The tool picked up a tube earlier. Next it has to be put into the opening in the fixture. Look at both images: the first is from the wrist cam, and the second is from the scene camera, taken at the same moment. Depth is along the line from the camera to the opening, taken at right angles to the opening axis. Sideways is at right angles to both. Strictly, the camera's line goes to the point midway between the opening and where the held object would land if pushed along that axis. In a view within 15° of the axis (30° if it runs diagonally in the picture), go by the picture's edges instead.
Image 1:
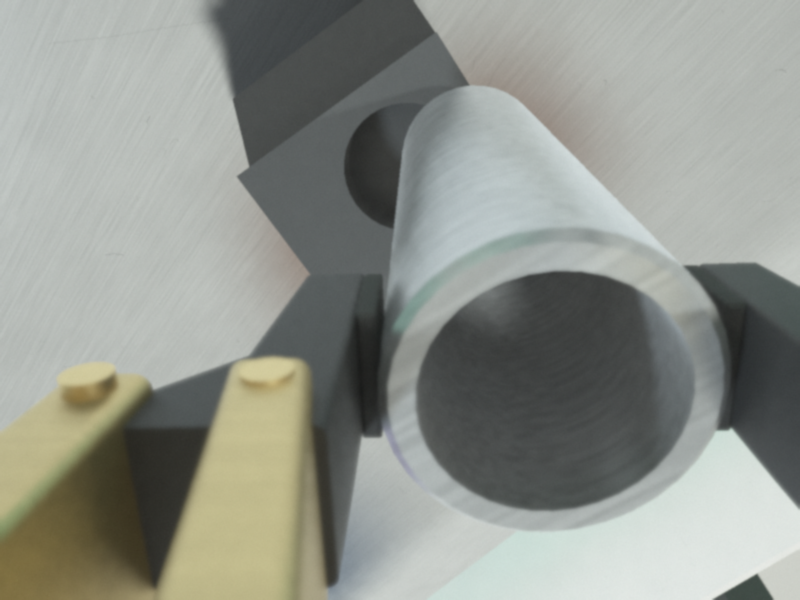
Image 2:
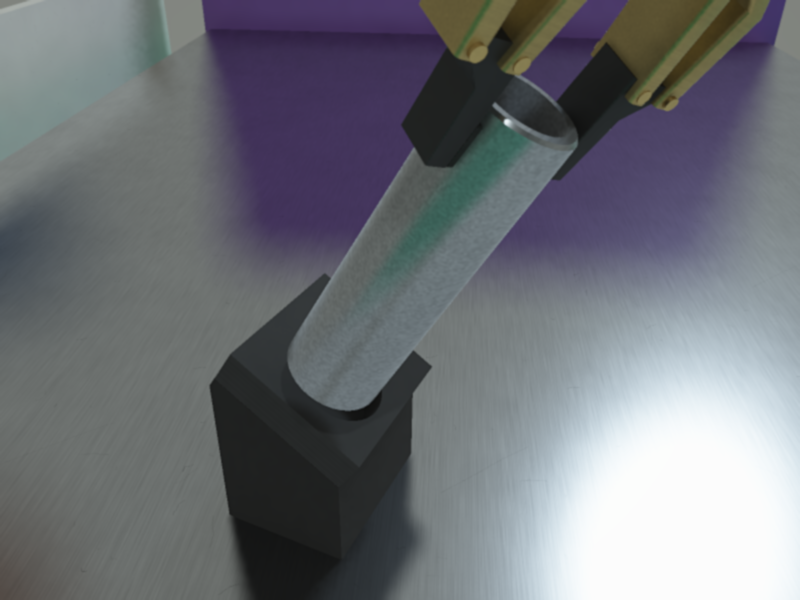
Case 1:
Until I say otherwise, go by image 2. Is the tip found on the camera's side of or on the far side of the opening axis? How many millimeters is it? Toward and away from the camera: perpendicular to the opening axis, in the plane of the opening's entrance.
Camera's side, 18.6 mm

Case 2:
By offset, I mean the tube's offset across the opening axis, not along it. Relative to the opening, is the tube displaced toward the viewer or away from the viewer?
Toward the viewer

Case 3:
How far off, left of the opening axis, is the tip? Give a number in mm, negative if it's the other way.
5.7

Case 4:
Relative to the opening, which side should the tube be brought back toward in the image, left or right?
Right

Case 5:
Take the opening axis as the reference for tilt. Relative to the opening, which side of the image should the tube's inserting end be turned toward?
Left

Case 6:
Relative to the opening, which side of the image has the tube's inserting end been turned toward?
Right

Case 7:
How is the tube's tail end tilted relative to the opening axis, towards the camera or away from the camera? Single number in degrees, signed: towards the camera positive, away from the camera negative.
-2

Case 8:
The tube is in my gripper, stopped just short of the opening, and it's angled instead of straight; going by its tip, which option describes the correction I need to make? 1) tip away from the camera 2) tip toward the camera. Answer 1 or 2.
1

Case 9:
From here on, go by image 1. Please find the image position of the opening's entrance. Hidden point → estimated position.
(407,168)

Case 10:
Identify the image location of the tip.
(472,158)

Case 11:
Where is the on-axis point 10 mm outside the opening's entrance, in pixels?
(406,174)

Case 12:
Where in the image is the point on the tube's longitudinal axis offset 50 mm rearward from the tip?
(489,208)

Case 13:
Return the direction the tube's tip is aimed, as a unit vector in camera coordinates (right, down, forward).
[0.02, -0.39, 0.92]

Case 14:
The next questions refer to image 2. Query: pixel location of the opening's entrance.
(341,380)

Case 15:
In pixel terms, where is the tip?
(334,368)

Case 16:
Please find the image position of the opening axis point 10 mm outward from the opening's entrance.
(352,367)

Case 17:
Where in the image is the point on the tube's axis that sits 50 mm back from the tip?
(395,282)

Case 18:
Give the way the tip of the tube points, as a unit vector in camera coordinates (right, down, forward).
[-0.48, 0.65, 0.60]

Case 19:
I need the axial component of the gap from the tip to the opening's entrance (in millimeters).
22.0 mm

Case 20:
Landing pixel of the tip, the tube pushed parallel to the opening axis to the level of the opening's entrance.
(310,397)

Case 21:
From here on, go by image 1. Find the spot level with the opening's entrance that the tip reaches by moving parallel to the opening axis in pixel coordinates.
(467,148)
